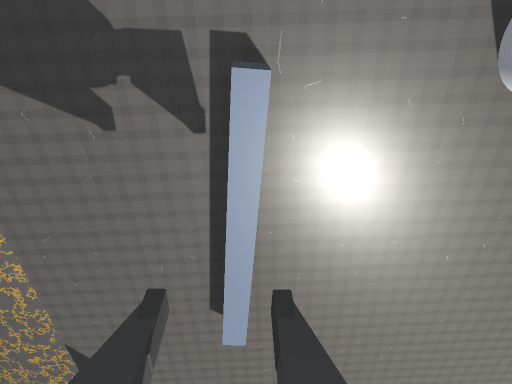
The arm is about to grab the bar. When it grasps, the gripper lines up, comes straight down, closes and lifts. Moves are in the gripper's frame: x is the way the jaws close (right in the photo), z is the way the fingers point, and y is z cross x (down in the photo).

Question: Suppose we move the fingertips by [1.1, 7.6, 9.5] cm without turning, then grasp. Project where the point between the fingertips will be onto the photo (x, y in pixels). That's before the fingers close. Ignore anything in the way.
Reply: [243, 273]

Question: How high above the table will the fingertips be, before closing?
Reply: 1.2 cm

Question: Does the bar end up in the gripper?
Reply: Yes

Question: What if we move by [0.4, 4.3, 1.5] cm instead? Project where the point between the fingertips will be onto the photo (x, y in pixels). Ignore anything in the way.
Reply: [231, 331]

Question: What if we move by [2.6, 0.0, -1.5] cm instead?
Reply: [281, 330]
